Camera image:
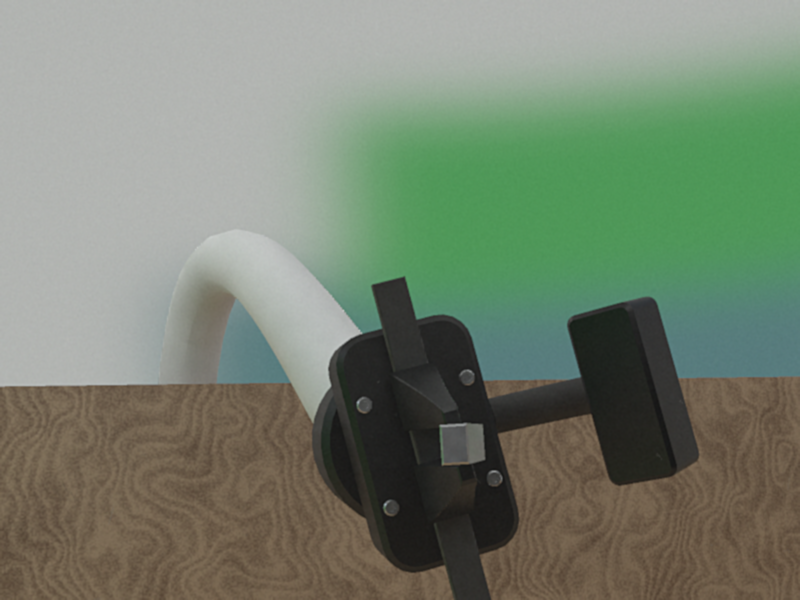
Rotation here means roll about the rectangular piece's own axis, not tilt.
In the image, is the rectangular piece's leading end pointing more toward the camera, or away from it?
toward
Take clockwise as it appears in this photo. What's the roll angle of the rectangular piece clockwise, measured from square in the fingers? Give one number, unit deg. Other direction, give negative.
10.8
